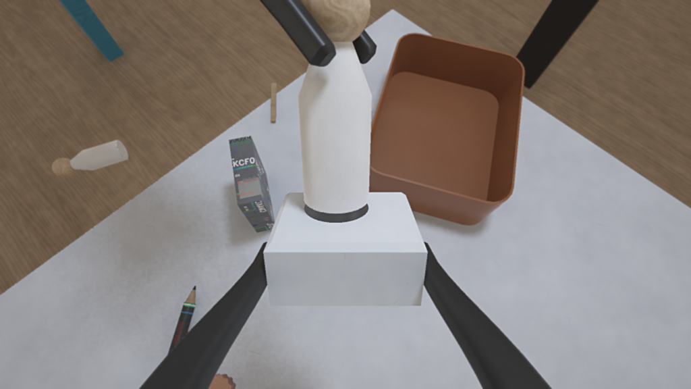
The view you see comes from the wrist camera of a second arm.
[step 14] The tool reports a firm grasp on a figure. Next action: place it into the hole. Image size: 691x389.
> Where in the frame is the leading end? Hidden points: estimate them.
(336, 199)
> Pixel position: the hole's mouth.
(336, 206)
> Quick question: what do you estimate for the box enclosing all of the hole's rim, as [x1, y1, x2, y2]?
[304, 193, 368, 222]
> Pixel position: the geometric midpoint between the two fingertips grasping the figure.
(350, 58)
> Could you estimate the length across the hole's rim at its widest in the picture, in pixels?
65 px
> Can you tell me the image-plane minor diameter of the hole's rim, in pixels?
29 px
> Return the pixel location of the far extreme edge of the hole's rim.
(336, 193)
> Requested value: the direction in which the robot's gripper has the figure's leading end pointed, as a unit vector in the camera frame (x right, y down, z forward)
[0.00, 0.91, 0.42]
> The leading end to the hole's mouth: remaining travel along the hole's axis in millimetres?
3.7 mm
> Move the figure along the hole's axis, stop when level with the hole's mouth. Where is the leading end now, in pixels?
(336, 207)
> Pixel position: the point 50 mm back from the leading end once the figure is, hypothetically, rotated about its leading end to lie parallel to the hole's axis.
(334, 70)
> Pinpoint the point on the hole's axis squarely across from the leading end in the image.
(336, 199)
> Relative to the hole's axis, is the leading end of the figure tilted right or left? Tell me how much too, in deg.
0.0°
